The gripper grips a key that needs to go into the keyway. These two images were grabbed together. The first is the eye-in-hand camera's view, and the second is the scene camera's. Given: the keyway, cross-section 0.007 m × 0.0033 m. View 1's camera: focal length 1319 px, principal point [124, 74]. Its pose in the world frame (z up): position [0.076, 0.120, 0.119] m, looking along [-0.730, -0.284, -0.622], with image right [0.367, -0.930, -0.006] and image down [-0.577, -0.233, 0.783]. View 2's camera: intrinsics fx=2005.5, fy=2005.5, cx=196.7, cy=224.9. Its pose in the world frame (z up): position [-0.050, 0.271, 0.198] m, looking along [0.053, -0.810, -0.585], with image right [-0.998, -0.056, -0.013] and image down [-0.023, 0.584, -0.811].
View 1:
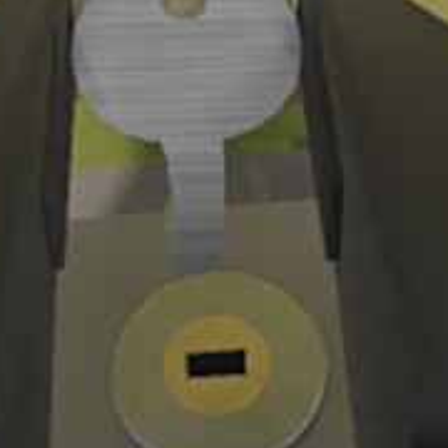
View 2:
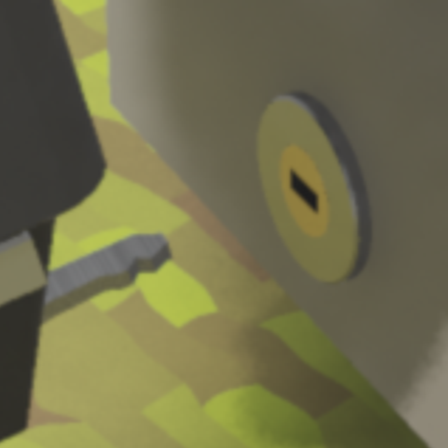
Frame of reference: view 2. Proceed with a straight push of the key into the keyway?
No. Tilt the key's back end 6.2 degrees up in the image and 12.7 degrees toward the camera, pivoting on its tip. Move the key 1.2 mm up in the image and 1.0 mm toward the camera. Then guide it straight in.
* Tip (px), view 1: [194, 265]
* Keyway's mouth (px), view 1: [216, 363]
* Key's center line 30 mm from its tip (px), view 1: [185, 36]
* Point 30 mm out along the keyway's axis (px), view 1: [181, 227]
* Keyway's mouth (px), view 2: [304, 191]
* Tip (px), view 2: [167, 245]
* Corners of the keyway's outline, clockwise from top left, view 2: [290, 167], [318, 194], [317, 215], [290, 188]
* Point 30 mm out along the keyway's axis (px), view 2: [93, 258]
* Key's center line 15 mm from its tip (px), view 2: [58, 293]
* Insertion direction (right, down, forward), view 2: [0.88, -0.28, 0.37]
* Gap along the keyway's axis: 19.8 mm
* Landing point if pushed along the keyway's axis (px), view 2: [303, 201]
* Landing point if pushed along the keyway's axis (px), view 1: [215, 351]
